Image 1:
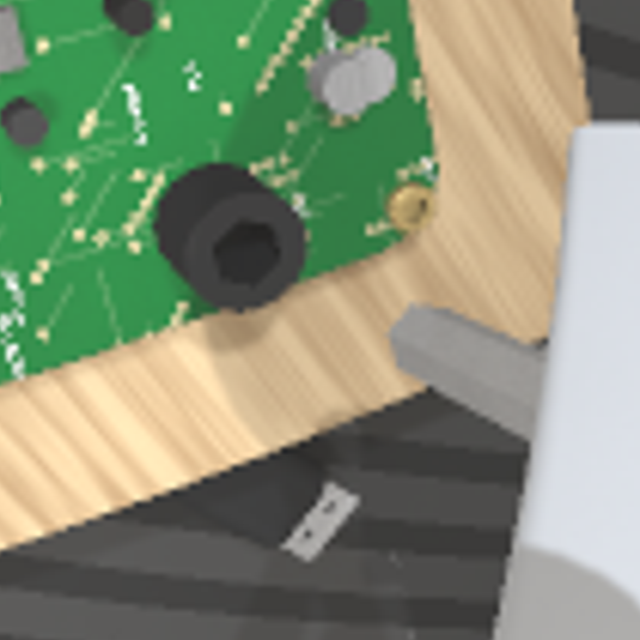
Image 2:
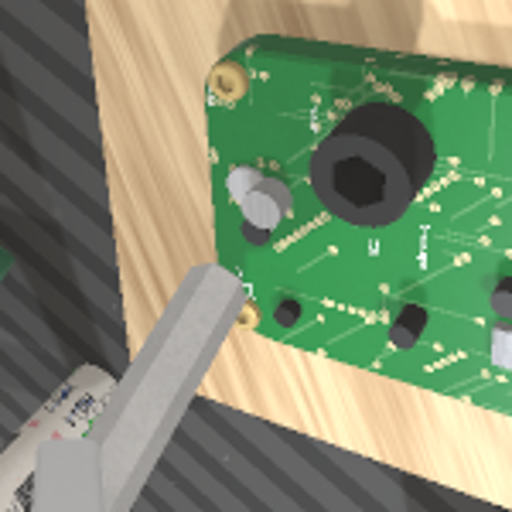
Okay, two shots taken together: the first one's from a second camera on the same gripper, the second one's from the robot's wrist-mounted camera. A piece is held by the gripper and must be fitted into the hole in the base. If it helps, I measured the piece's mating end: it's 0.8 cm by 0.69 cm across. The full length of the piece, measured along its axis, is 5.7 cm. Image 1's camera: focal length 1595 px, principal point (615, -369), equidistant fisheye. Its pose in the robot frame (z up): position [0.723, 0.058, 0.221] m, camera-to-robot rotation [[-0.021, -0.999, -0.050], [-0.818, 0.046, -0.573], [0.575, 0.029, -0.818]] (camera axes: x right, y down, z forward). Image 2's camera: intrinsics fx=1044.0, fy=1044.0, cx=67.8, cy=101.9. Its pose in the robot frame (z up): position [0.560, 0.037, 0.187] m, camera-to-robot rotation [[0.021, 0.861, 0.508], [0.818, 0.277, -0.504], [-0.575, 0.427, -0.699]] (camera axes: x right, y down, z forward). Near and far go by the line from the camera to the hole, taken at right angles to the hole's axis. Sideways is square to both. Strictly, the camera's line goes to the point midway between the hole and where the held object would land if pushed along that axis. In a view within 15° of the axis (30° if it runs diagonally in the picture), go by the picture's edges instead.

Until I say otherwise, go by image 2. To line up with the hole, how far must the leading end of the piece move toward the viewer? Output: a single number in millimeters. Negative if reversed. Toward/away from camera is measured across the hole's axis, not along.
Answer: 3.3
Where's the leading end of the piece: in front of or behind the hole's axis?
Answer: behind
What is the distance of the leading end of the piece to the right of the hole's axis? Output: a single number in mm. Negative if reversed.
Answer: -5.5
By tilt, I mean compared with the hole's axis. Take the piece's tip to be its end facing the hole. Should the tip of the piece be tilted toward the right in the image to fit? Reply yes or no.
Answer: yes
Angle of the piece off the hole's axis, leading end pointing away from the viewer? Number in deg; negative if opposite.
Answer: -10
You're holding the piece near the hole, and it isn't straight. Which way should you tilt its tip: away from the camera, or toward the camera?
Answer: away
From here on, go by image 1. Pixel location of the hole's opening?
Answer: (247, 253)
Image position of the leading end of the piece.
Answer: (421, 337)
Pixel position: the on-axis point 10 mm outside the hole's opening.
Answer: (283, 286)
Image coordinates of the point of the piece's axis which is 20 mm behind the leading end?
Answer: (514, 383)
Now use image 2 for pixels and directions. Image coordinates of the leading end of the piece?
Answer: (220, 281)
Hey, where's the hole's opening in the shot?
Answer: (358, 181)
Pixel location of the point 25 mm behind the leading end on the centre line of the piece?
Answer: (124, 443)
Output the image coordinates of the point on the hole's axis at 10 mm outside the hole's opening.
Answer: (329, 217)
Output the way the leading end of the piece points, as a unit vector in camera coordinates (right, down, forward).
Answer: [0.51, -0.62, 0.60]
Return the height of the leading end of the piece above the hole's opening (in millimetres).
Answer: 29.1 mm
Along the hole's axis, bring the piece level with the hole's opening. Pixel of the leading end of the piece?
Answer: (315, 171)
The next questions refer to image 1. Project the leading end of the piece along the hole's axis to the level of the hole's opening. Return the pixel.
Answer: (298, 236)
